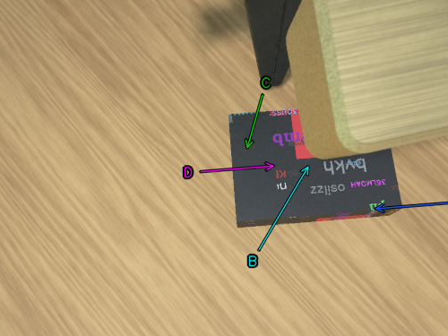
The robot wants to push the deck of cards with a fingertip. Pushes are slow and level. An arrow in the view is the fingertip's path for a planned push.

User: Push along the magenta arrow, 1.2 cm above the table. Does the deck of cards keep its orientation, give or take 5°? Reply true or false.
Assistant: true

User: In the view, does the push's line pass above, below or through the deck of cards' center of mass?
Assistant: Through it

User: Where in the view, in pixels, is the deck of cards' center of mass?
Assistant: [309, 165]

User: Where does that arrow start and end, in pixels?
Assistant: From [200, 171] to [273, 165]
